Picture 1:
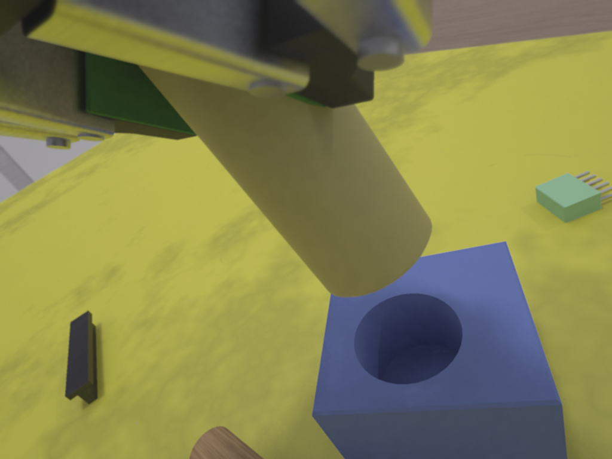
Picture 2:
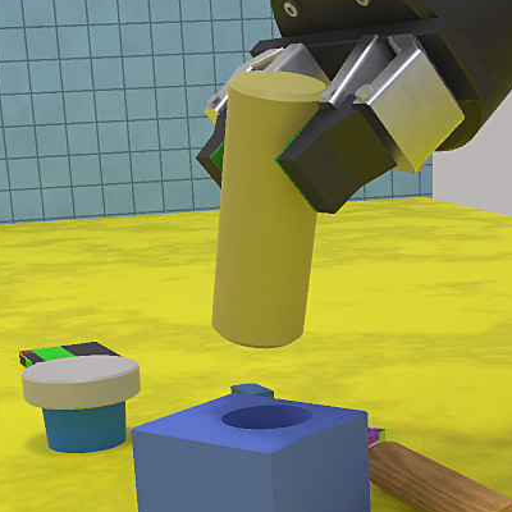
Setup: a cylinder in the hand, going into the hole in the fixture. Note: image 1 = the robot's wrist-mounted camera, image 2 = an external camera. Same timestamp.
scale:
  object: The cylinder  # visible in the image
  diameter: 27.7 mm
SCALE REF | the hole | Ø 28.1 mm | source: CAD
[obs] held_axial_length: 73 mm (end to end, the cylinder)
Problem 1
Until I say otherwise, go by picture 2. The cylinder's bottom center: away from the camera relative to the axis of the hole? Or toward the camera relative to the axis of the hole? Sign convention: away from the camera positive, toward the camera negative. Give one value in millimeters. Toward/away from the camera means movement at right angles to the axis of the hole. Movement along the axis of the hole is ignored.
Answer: -0.4
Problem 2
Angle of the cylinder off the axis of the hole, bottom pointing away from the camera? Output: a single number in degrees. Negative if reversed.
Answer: 14.3
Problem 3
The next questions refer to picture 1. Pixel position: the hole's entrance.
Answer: (405, 334)
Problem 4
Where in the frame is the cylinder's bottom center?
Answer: (378, 256)
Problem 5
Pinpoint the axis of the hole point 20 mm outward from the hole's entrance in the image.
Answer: (383, 281)
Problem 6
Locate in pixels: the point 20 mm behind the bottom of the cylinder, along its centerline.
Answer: (327, 187)
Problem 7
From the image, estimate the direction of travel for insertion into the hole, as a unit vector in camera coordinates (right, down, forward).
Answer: [0.39, 0.75, 0.53]
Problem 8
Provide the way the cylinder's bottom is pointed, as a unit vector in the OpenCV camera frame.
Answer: [0.59, 0.73, 0.33]
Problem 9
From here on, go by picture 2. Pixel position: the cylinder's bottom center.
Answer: (257, 330)
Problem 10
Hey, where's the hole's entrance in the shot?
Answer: (267, 416)
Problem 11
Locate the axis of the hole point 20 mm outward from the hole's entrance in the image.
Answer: (263, 352)
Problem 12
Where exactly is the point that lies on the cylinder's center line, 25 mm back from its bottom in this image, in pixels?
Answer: (264, 251)
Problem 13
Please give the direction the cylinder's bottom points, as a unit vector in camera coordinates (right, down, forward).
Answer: [-0.10, 0.86, 0.51]
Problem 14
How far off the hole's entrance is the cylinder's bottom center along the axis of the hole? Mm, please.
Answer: 27.0 mm
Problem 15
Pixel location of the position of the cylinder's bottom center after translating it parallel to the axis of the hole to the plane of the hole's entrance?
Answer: (261, 417)
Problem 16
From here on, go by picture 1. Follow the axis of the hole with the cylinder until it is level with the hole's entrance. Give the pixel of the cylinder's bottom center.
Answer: (408, 330)
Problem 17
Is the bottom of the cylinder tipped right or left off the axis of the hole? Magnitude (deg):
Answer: right, 12.6°
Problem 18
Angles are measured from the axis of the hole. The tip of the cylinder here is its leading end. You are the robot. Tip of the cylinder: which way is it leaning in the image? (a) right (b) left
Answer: a
